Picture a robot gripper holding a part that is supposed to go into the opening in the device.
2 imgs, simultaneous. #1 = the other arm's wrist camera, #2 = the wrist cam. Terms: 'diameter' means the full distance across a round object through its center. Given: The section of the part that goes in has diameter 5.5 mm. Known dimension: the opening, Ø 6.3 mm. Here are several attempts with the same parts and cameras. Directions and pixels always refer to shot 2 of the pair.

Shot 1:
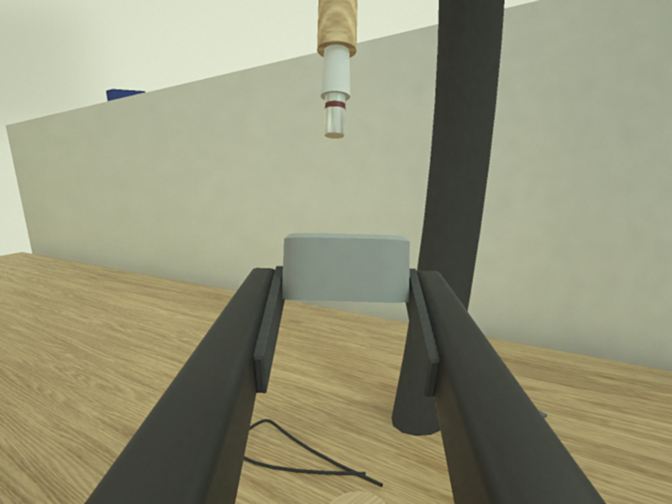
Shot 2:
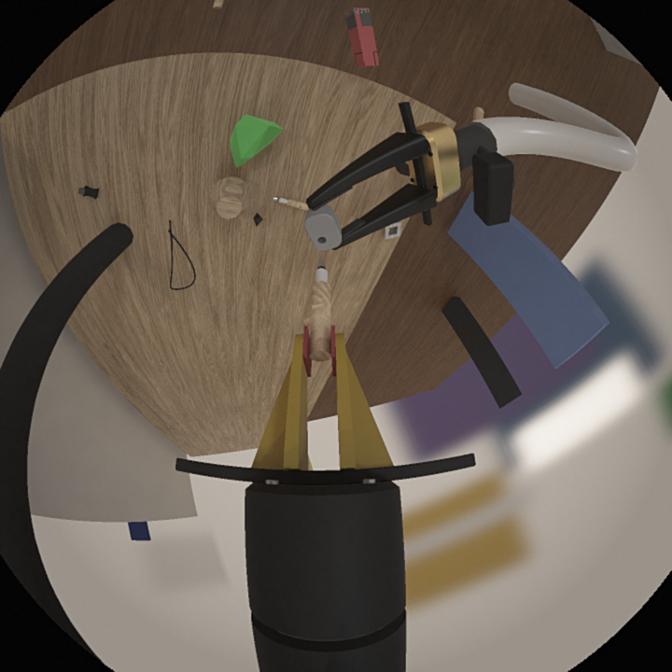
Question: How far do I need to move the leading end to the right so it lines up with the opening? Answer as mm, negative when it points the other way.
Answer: -0.1

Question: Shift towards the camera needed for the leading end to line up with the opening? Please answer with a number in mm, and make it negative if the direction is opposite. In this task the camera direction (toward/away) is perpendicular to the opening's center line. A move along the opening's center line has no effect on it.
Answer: -1.5

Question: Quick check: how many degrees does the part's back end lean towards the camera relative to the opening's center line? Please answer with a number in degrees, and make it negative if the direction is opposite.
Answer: 0
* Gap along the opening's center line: 27.4 mm

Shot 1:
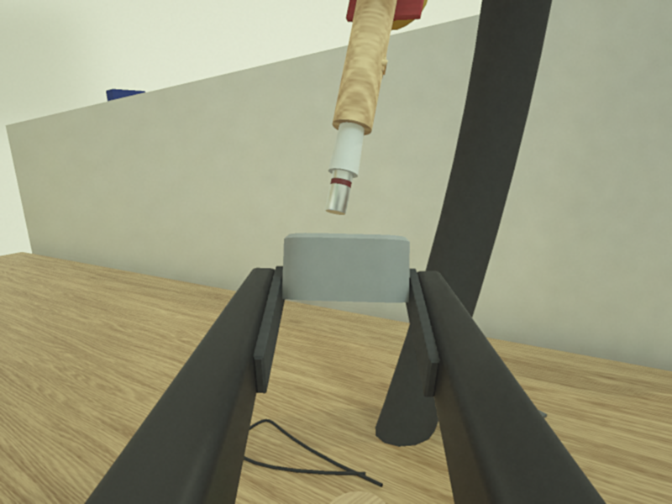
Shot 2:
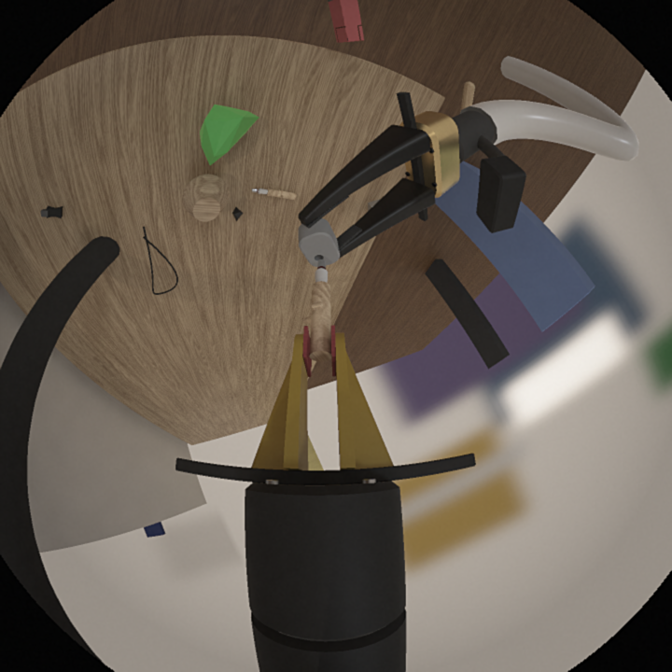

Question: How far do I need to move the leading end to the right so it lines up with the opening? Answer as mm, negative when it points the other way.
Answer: -1.4

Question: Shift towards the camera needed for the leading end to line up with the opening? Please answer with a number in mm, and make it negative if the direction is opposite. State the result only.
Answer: -2.7

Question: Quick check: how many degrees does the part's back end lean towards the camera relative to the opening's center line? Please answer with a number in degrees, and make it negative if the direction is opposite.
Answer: 8
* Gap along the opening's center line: 6.6 mm

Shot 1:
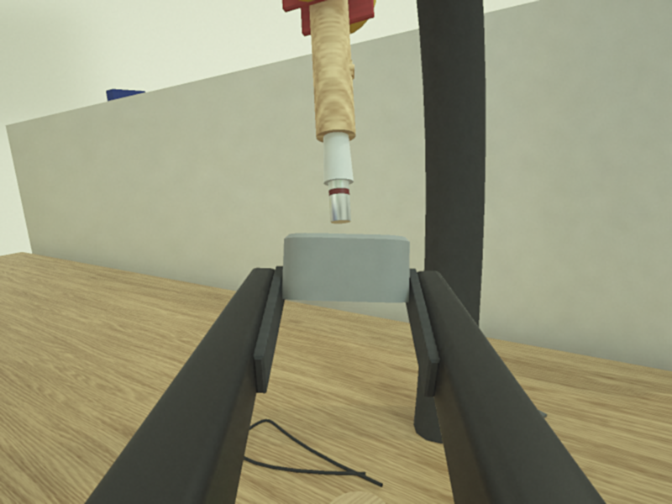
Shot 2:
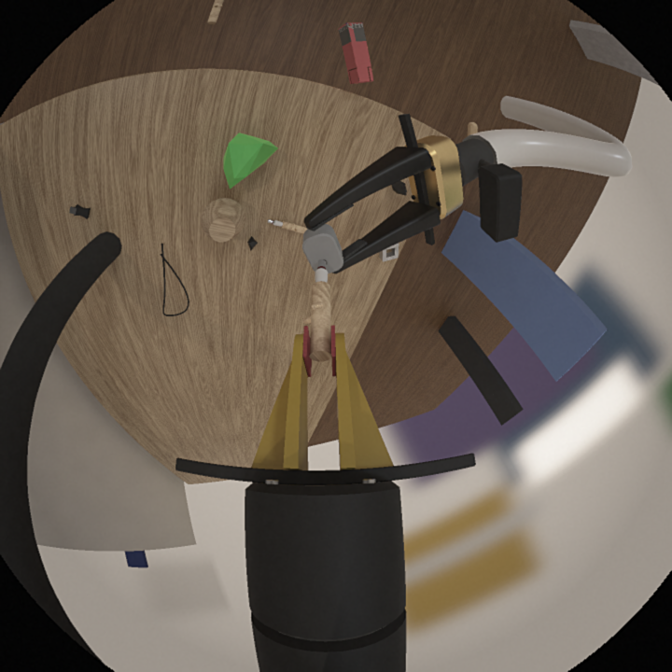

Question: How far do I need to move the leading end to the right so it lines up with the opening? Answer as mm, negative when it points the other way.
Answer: 0.3

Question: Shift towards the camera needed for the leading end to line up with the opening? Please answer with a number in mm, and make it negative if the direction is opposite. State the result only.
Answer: -3.7

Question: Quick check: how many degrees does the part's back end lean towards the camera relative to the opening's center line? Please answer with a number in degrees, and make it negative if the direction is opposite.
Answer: -6
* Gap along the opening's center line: 4.2 mm
